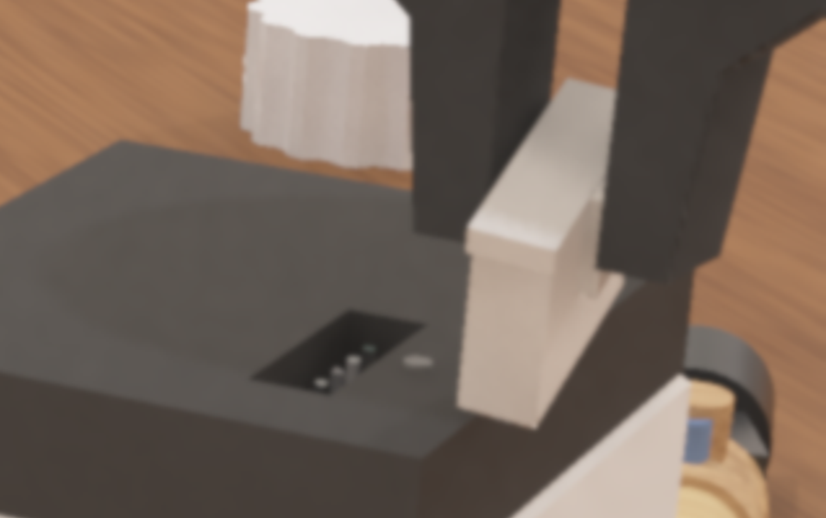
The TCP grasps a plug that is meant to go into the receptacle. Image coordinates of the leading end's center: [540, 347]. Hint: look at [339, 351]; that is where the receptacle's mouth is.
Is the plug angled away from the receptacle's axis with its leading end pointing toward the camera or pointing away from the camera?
away
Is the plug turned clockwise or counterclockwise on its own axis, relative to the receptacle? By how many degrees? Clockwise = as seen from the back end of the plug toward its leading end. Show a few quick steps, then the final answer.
Across its leading end, its midline runs from [502, 337] to [579, 358]
Matched to the receptacle, that would run from [503, 336] to [578, 359]
So it's rolled about 2° counterclockwise
Answer: counterclockwise, 2 degrees
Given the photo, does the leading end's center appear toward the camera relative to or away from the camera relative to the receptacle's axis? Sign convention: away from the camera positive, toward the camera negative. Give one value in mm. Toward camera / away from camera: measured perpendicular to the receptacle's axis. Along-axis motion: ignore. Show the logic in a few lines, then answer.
Leading end at [540, 347], receptacle at [339, 351]
Gap along the axis ≈ 3.0 mm
Pushed straight in, it lands at [536, 389]
Its miss has a component of 21.4 px toward the camera
Scale that way ≈ 4.55 px/mm
Offset = 21.4 / 4.55 = 4.7 mm
Answer: -4.7
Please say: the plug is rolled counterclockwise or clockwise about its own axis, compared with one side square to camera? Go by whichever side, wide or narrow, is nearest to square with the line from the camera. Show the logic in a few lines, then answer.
Across its leading end, its midline runs from [502, 337] to [579, 358]
Square to the camera, that would run from [500, 343] to [581, 352]
So it's rolled about 16° clockwise
Answer: clockwise
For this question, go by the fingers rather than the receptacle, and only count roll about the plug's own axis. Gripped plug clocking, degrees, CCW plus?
+5°
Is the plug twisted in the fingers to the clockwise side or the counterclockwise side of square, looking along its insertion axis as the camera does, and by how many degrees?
the counterclockwise side, 5 degrees
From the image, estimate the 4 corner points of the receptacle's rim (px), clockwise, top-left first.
[247, 379], [348, 309], [428, 324], [329, 395]
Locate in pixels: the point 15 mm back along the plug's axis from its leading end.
[561, 169]
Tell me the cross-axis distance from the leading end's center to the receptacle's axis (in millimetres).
14.6 mm
